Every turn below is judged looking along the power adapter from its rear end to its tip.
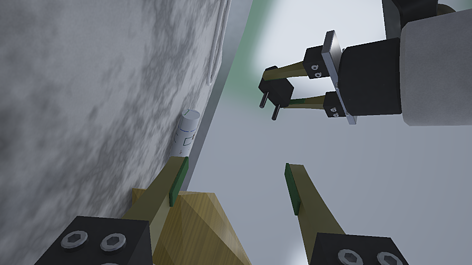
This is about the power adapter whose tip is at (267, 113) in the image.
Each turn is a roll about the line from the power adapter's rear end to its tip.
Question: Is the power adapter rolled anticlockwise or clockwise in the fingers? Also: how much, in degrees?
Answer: clockwise, 10 degrees

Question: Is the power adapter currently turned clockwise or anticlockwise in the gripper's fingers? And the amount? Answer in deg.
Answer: clockwise, 10 degrees
